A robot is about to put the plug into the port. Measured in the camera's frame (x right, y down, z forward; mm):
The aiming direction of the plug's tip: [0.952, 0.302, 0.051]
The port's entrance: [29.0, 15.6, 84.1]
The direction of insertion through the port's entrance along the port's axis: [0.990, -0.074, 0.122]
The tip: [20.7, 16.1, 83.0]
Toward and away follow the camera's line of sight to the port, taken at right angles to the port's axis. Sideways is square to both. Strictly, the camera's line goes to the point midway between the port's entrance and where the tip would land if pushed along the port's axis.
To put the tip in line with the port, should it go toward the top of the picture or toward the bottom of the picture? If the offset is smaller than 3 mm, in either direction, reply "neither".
neither
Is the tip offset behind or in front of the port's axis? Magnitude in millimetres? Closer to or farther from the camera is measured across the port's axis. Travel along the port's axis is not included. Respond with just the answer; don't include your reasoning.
0.1 mm in front
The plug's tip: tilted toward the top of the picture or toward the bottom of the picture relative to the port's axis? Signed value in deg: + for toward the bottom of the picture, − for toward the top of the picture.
+22.1
